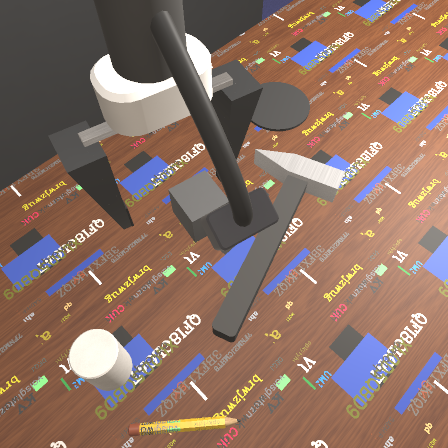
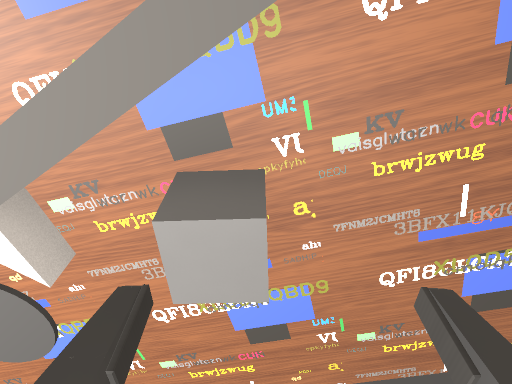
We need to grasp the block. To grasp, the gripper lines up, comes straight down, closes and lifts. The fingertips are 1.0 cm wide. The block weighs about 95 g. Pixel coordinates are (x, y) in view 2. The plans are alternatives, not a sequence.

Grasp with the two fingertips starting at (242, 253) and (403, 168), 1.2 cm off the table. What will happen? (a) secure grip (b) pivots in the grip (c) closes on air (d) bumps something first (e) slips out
d

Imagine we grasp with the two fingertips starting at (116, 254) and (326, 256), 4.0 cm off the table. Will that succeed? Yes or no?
Yes

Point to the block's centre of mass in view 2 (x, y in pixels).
(220, 233)

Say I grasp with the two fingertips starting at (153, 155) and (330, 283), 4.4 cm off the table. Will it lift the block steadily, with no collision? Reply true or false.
false

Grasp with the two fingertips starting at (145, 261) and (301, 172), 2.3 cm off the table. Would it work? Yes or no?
Yes

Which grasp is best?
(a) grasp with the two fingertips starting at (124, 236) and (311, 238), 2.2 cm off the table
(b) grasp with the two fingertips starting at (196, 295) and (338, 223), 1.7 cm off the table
(a)

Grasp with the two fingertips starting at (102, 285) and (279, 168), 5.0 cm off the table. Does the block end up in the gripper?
No.

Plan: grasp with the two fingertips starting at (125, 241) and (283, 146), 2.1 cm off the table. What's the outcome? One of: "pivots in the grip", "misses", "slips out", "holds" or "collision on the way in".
slips out

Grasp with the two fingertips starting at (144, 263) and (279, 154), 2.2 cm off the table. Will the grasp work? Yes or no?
No
